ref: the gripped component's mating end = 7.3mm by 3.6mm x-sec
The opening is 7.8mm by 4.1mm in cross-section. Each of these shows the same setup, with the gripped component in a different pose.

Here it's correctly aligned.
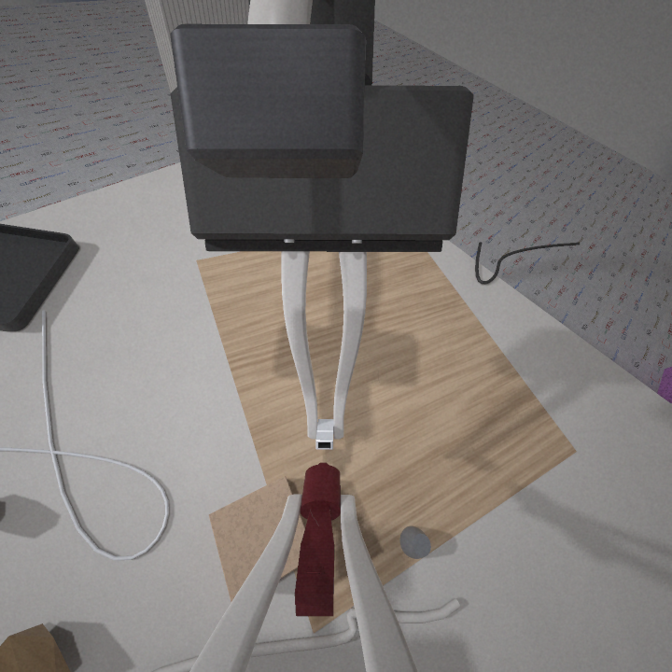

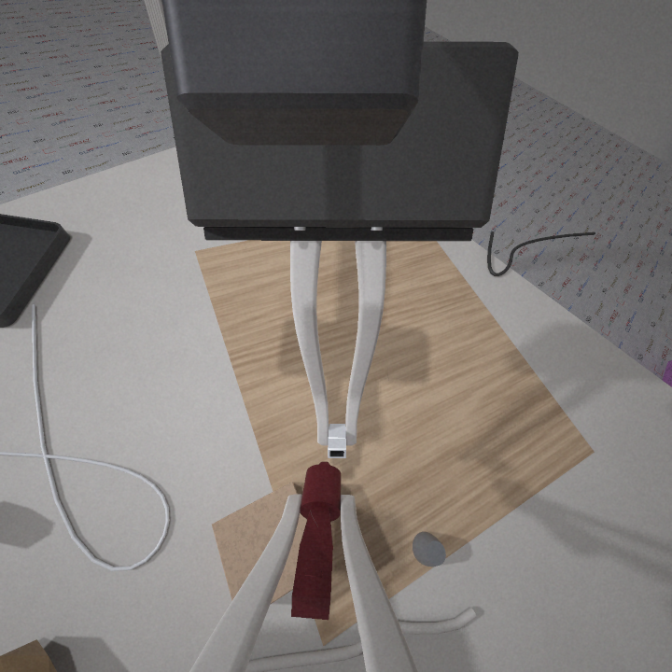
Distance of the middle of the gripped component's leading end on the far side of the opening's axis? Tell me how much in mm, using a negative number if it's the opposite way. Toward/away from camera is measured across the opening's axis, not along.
4.3
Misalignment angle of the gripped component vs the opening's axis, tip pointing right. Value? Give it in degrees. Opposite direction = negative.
2
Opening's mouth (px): [337, 453]
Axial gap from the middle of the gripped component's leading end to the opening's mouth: 2.2 mm

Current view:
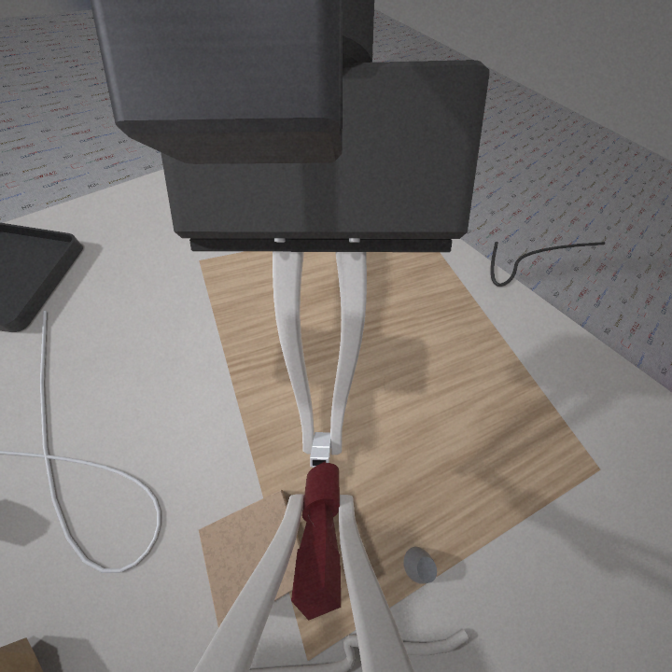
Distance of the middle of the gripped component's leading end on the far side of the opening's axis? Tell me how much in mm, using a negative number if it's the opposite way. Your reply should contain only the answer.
0.1
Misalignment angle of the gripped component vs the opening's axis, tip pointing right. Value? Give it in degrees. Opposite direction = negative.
-3
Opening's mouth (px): [319, 462]
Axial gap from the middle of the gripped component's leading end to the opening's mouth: 0.3 mm

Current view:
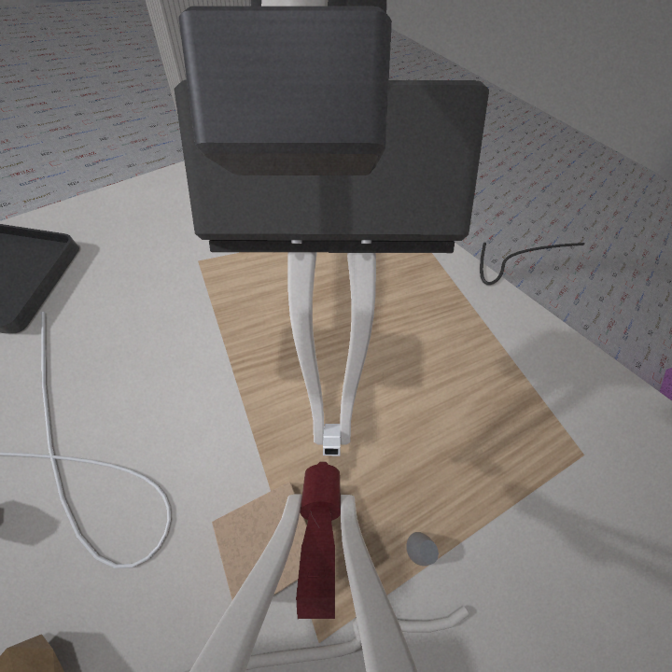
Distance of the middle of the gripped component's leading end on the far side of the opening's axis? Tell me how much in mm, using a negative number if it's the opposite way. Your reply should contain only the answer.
-0.9
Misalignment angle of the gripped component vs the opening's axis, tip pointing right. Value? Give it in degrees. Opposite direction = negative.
-1
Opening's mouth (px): [331, 451]
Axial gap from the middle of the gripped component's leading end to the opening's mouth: 10.4 mm

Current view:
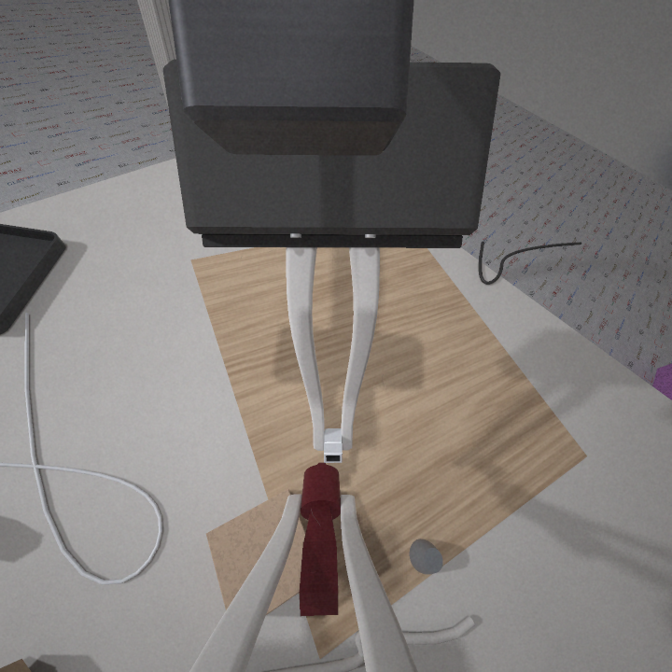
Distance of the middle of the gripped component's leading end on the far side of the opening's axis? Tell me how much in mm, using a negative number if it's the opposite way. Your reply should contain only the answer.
2.4
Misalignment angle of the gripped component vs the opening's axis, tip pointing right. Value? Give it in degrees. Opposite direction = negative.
-1
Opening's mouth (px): [333, 458]
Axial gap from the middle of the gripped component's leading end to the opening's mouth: 1.5 mm

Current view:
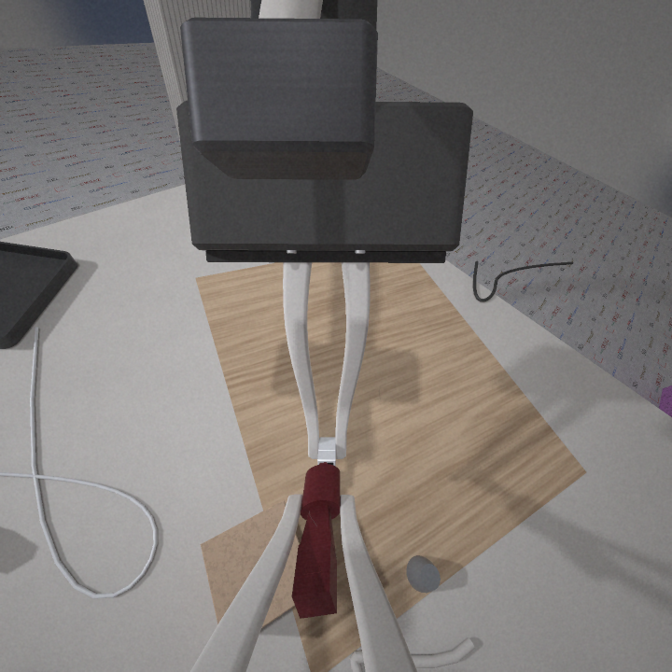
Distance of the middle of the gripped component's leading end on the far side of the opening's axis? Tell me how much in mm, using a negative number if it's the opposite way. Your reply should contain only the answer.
-4.0
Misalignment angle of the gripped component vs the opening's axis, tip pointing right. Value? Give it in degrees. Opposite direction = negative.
0
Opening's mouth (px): [326, 465]
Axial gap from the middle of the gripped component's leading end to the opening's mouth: 3.8 mm

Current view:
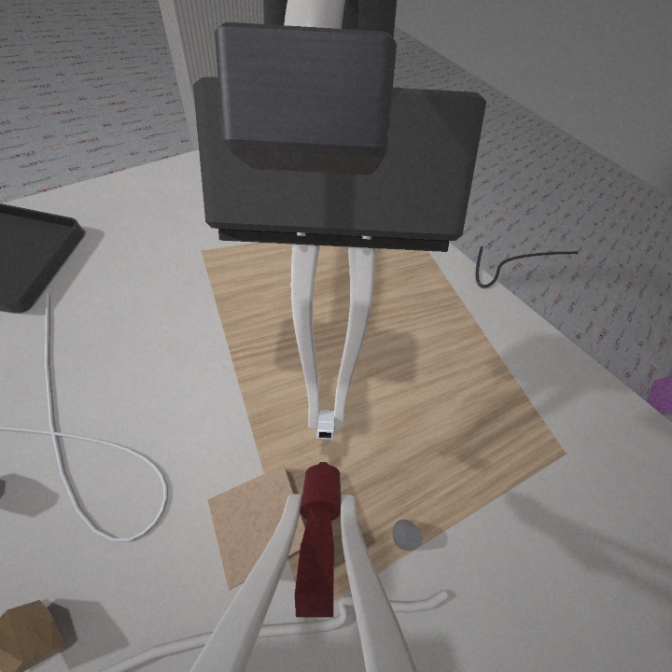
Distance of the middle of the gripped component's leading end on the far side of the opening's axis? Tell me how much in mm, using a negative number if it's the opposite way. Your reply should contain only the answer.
2.5
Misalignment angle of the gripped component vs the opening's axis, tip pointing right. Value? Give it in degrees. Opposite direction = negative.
0
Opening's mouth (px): [325, 435]
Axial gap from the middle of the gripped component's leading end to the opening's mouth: 21.4 mm
